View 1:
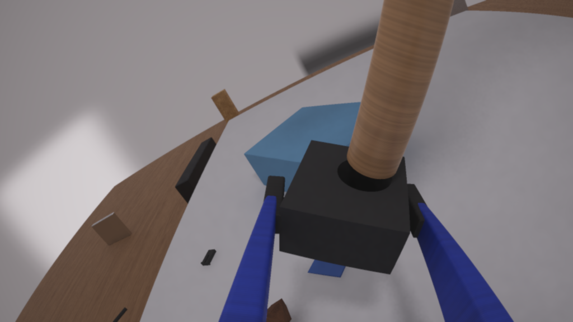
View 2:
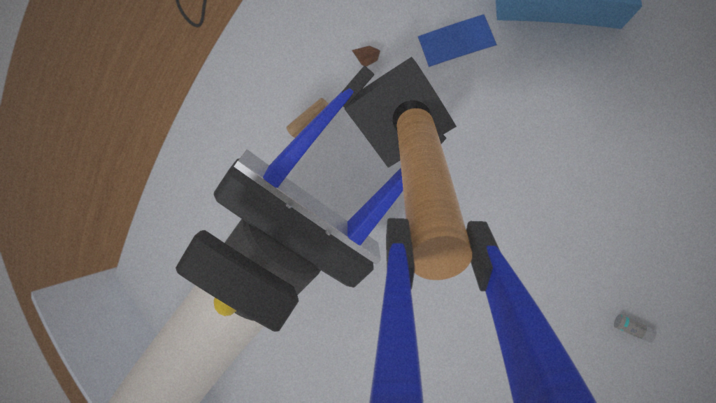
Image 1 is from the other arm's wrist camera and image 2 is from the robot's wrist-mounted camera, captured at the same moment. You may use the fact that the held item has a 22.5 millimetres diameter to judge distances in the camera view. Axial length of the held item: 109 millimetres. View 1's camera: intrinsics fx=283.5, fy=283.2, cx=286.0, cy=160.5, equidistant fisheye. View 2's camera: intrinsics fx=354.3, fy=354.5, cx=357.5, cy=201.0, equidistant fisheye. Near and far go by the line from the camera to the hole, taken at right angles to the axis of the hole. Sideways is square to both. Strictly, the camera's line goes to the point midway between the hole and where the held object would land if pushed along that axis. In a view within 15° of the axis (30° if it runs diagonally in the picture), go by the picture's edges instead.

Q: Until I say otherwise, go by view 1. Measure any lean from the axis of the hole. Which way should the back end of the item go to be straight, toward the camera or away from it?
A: Away from the camera, by 4°.
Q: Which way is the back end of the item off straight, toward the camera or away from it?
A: Toward the camera, by 4°.
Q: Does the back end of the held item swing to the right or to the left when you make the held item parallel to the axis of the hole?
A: Left
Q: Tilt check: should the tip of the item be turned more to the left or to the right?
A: right
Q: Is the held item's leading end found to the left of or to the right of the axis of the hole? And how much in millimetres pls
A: 2 mm right
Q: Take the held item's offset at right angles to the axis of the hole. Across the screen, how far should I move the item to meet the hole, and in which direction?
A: 2 mm to the left
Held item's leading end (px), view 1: [372, 160]
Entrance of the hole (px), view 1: [364, 173]
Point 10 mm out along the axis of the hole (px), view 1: [369, 154]
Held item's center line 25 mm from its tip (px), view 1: [389, 109]
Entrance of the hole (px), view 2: [412, 119]
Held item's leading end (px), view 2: [415, 125]
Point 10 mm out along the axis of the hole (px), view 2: [413, 124]
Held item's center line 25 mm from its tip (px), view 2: [419, 144]
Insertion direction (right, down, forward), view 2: [0.05, -0.51, 0.86]
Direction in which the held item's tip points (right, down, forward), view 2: [0.05, -0.60, 0.80]
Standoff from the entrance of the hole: 7 mm
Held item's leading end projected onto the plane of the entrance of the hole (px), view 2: [414, 121]
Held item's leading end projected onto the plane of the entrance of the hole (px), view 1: [369, 174]
